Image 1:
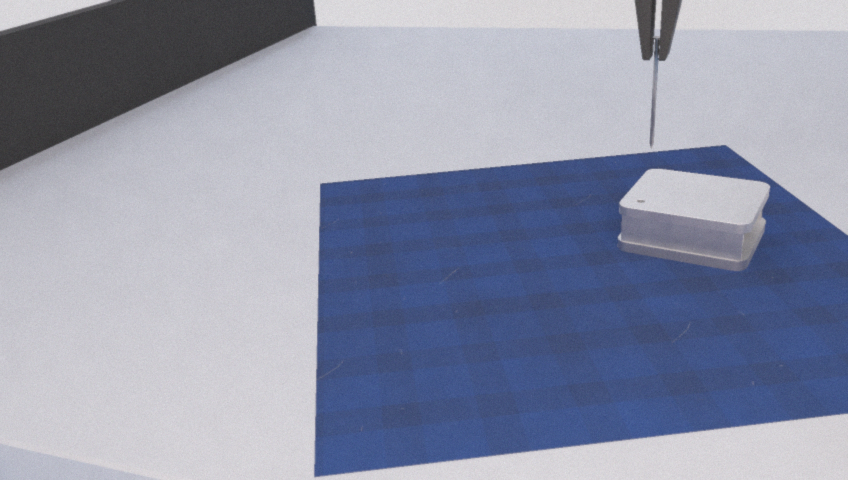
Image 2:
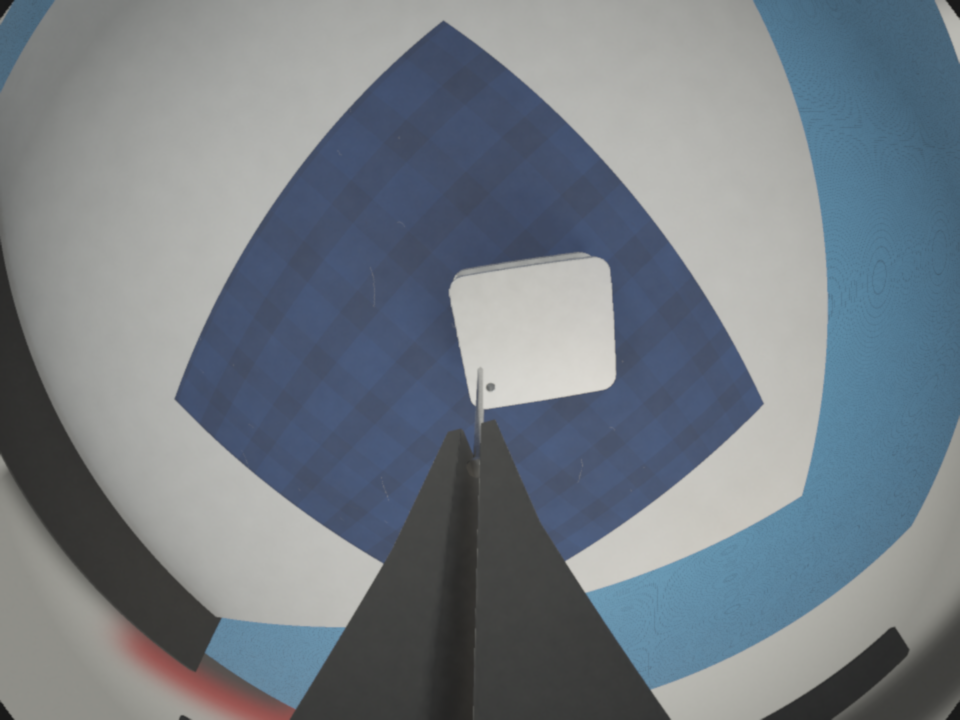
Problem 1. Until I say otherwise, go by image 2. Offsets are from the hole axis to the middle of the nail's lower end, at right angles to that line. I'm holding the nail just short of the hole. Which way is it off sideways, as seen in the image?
Left.
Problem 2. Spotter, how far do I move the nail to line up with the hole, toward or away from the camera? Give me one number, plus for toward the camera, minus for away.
-23.4 mm
